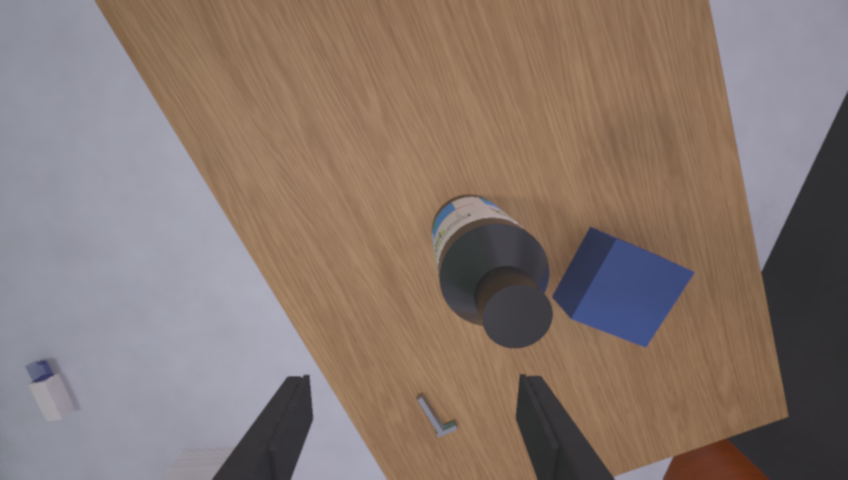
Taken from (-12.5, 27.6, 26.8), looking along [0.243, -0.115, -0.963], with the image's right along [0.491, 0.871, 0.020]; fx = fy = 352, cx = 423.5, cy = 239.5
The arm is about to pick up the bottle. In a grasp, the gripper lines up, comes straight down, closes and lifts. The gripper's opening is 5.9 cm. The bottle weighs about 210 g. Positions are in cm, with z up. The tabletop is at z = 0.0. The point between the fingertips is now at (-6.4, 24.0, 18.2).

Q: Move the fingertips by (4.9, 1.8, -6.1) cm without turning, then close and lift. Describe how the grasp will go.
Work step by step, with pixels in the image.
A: Open fingertips: (437, 366) and (559, 365)
Their height above the table: 12.1 cm
Way in: clear.
Between the pads: nothing. They close 1.6 cm to the side of it.
Answer: The fingers miss it, and close on air.

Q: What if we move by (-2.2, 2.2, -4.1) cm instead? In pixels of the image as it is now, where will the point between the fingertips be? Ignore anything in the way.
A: (438, 253)

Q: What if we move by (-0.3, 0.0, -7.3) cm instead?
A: (412, 287)

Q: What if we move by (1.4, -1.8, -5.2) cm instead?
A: (396, 355)

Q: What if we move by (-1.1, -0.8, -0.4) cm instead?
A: (374, 371)

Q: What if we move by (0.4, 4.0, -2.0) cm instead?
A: (526, 310)

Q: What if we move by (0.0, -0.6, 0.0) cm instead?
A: (397, 405)

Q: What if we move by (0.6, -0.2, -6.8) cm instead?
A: (418, 307)
